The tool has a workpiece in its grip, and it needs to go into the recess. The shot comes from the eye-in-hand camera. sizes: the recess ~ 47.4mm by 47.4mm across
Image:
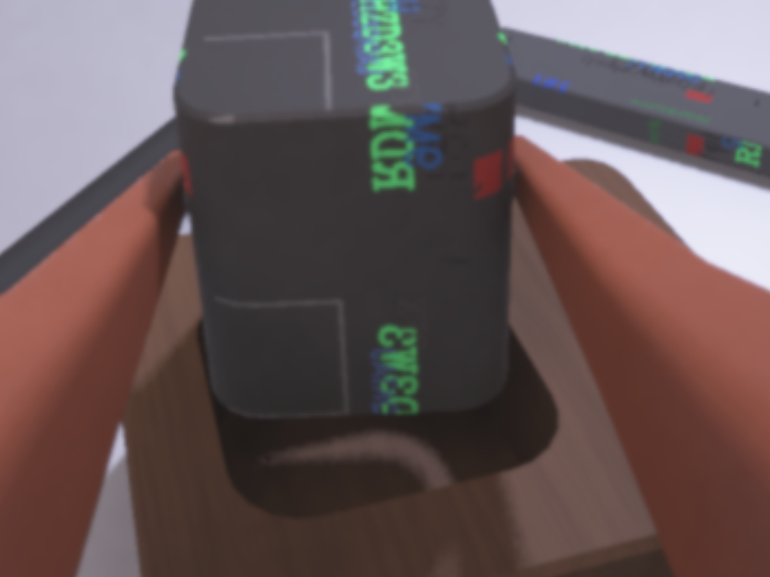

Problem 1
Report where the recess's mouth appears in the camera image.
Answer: (366, 366)
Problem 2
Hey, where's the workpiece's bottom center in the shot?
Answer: (355, 312)
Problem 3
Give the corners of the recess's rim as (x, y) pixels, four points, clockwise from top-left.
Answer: (187, 296), (459, 240), (586, 451), (240, 536)
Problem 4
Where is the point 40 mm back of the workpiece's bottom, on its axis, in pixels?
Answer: (343, 83)
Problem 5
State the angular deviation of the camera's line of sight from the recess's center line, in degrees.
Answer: 46°
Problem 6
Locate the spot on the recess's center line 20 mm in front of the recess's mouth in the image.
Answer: (361, 260)
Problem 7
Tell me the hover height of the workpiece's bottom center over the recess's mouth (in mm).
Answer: 5.8 mm
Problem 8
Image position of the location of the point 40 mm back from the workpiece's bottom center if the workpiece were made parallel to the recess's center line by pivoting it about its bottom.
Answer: (343, 83)
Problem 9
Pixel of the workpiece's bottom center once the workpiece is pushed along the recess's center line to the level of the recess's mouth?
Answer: (356, 341)
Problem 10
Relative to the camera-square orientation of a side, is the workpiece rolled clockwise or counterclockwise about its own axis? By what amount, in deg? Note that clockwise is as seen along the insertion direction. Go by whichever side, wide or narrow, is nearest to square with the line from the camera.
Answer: 0°
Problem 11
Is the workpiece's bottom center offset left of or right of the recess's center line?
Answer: left
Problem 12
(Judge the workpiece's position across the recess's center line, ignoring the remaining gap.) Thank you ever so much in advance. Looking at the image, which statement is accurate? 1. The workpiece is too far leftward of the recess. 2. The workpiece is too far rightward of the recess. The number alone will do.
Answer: 1
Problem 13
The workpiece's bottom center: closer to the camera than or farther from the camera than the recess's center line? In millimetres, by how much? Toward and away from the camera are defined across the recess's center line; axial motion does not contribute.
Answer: farther, 5.3 mm
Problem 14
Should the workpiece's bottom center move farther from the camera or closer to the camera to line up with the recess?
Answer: closer
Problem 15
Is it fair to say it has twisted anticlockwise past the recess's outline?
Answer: No
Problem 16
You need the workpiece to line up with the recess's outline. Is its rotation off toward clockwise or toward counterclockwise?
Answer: It's off toward clockwise.
